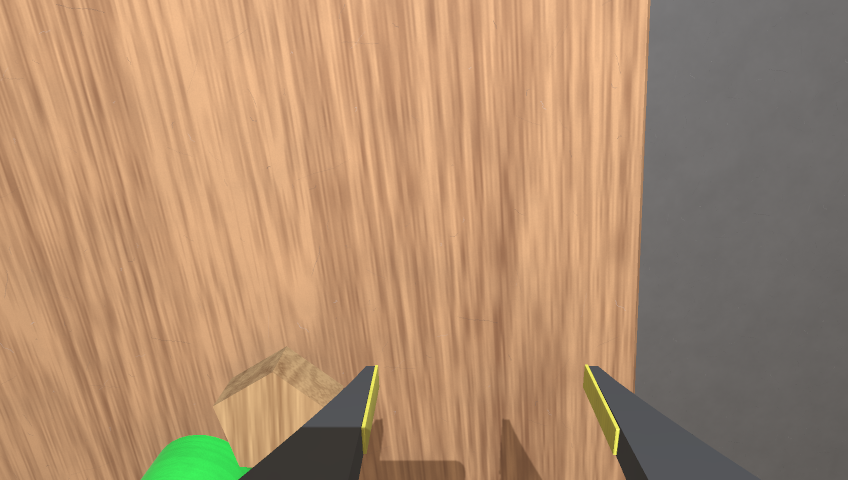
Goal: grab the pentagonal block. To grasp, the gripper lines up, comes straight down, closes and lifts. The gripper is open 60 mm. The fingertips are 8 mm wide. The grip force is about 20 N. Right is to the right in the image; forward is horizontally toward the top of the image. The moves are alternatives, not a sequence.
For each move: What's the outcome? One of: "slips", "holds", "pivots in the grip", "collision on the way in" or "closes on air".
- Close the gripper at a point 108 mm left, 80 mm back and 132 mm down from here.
slips
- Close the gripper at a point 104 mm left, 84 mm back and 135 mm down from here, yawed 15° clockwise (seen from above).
slips
